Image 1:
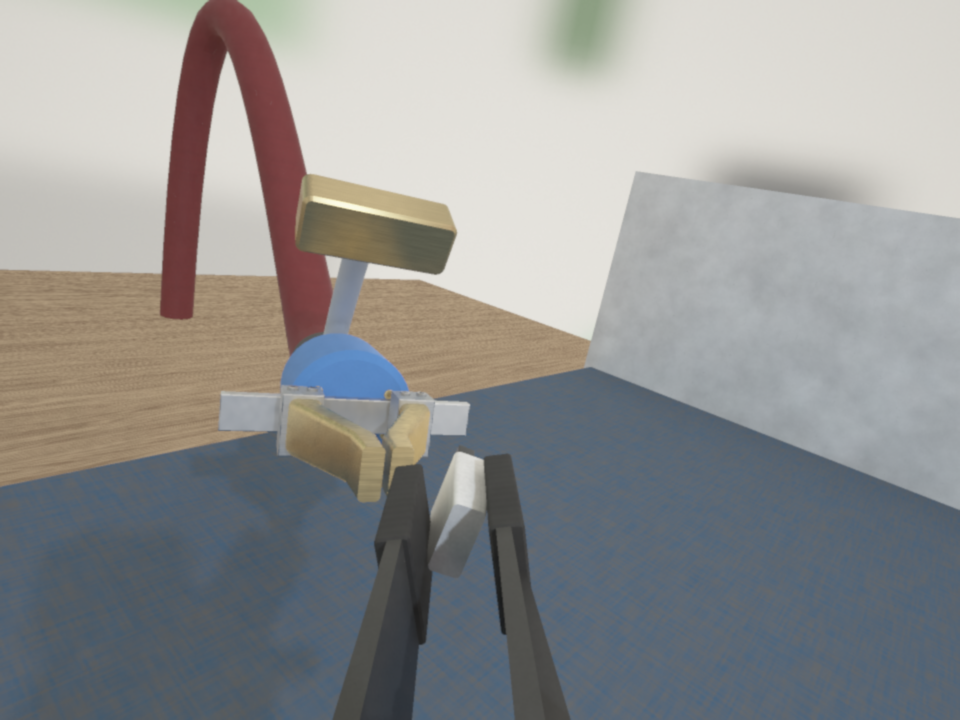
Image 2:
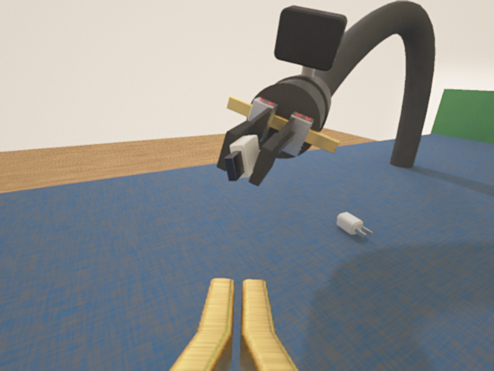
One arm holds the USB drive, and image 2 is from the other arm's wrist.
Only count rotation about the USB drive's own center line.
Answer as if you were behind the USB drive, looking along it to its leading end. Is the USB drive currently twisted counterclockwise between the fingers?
no
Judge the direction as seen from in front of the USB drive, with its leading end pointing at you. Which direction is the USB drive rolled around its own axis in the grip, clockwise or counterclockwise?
counterclockwise
